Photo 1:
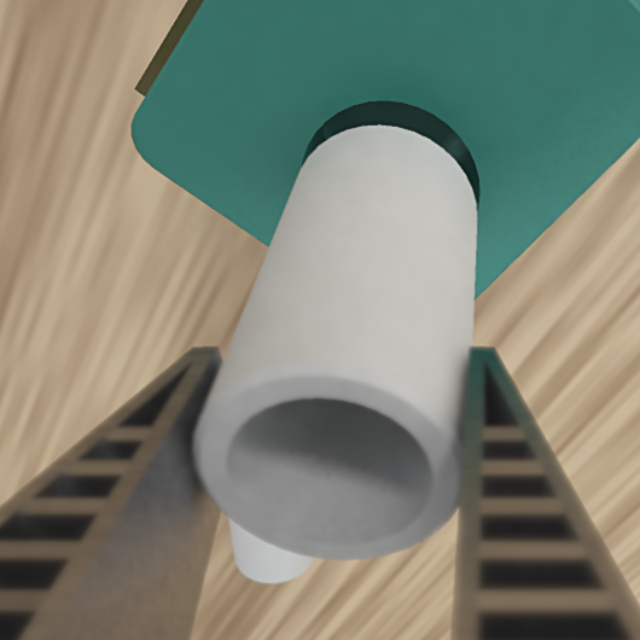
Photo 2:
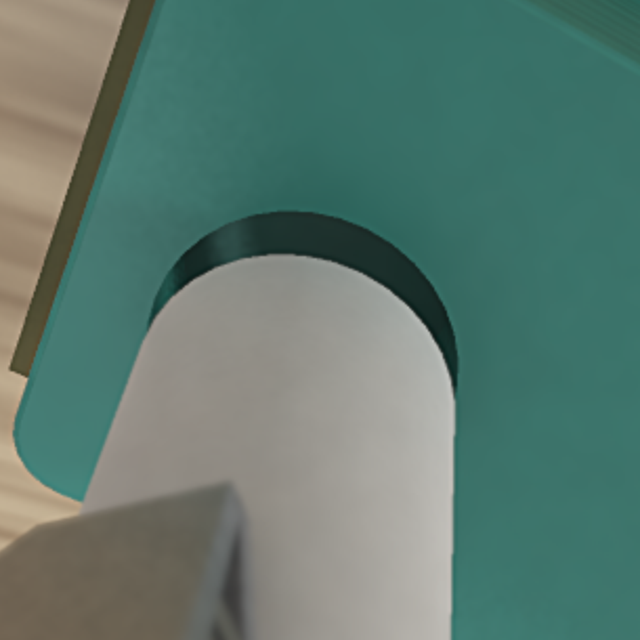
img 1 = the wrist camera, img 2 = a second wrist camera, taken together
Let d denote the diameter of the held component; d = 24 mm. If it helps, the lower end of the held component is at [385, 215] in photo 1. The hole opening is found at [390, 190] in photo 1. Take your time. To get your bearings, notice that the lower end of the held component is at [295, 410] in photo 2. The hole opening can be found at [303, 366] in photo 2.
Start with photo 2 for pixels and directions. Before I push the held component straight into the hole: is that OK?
Yes. It's lined up and straight, so push it straight in.

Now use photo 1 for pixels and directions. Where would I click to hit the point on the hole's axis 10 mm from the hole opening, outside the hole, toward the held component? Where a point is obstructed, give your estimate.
[383, 225]

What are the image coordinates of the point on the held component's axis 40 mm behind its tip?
[344, 411]

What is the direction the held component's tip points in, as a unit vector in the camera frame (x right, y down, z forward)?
[0.00, -0.66, 0.75]

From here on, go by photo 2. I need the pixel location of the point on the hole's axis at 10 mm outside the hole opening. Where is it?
[292, 427]

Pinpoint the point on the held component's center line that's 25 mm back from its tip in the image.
[260, 600]

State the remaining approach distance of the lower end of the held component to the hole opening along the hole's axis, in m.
0.0074 m

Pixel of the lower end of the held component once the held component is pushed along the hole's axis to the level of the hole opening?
[303, 366]

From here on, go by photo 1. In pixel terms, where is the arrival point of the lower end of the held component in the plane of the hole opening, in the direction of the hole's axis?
[390, 190]
